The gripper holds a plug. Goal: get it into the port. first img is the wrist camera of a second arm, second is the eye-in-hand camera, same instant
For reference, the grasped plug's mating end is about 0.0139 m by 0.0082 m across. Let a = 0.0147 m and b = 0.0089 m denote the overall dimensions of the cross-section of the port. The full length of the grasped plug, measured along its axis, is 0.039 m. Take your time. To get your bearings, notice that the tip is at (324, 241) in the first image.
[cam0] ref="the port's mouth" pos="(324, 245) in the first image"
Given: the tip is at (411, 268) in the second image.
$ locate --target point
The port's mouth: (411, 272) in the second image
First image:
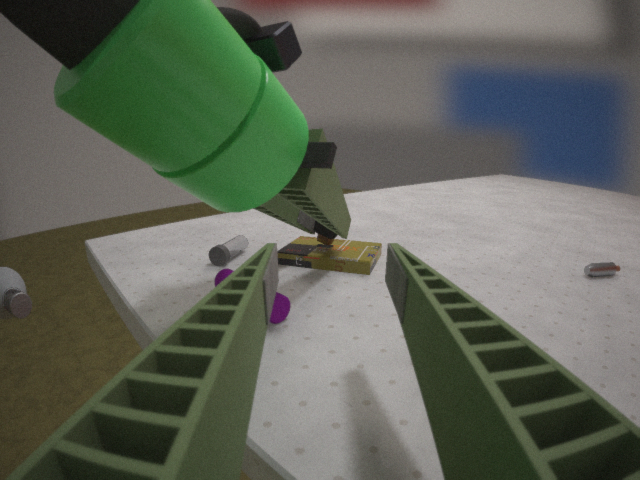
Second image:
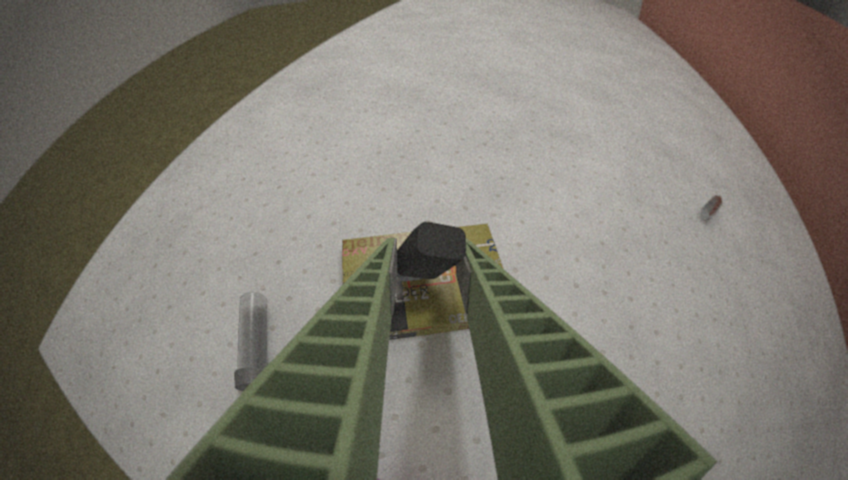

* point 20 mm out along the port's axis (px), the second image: (410, 247)
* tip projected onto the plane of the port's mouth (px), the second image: (411, 274)
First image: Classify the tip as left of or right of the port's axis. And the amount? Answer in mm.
left, 0.4 mm
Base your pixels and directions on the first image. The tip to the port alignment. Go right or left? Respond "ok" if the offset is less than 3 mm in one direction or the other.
ok
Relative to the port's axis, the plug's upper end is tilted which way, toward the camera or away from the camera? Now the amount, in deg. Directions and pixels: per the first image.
toward, 23°
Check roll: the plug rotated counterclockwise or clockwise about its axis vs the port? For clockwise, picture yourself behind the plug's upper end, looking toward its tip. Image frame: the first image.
clockwise
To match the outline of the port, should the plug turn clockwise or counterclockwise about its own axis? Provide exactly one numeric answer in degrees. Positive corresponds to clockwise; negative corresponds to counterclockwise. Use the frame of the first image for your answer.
-8
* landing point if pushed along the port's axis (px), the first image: (324, 246)
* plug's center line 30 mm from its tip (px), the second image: (434, 248)
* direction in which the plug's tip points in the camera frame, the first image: [-0.15, 0.77, 0.62]
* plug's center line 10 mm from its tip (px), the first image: (326, 231)
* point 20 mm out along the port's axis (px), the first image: (324, 223)
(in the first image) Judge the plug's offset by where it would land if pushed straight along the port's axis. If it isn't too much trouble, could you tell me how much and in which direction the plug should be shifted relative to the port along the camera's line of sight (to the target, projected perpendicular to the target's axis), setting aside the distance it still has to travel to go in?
1.0 mm away from the camera
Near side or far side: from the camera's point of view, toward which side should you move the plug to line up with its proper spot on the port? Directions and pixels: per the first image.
Far side
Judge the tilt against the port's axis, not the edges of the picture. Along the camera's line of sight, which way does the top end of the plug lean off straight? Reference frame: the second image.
Toward the camera
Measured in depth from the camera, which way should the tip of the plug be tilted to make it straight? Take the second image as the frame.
Toward the camera
